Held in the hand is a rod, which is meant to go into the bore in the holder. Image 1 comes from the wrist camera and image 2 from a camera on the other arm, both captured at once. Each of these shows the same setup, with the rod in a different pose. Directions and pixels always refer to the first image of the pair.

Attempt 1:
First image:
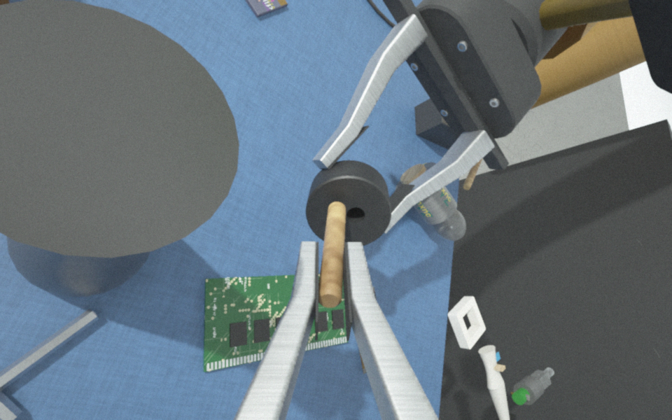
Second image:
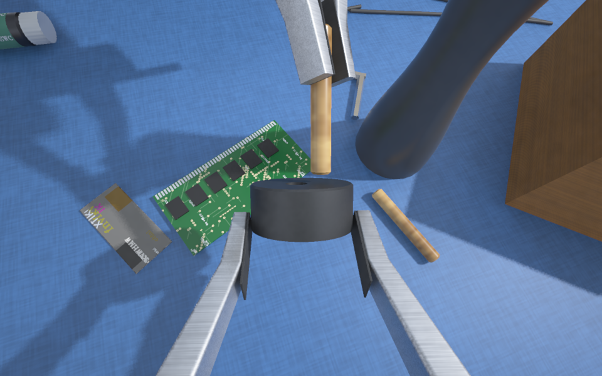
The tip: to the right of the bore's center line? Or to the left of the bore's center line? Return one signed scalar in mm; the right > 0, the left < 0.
-9

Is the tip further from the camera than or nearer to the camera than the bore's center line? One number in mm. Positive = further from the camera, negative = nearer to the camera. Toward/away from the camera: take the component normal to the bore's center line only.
-5

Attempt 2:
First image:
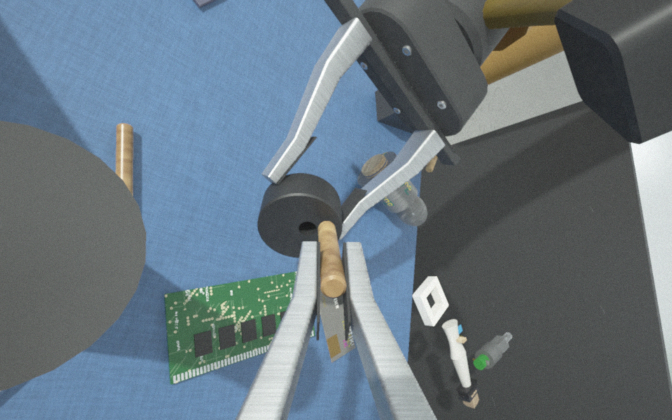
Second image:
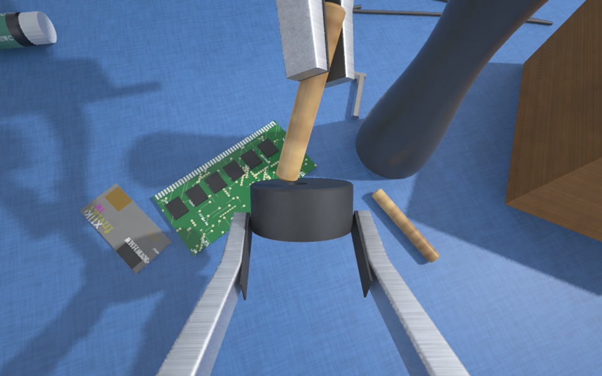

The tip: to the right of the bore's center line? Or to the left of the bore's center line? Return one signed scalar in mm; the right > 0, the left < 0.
9

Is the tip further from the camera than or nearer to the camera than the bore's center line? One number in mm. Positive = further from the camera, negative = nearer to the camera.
-3

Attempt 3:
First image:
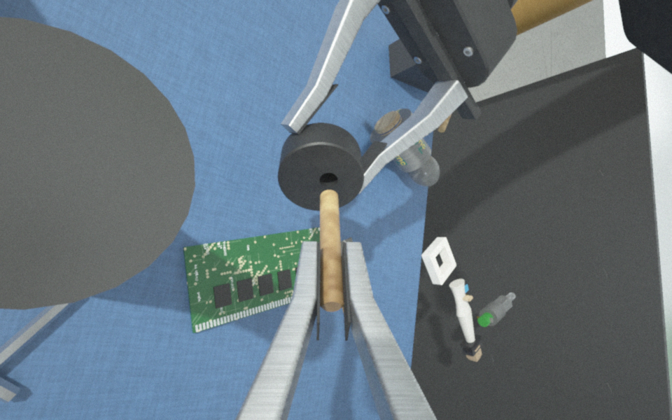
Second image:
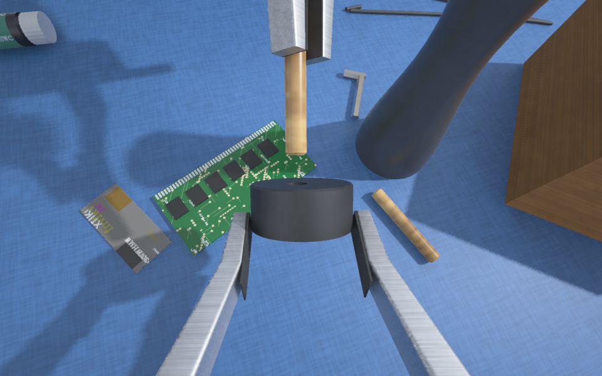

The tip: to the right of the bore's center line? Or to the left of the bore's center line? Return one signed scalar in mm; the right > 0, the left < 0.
0

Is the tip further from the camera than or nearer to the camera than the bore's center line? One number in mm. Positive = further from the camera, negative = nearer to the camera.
0
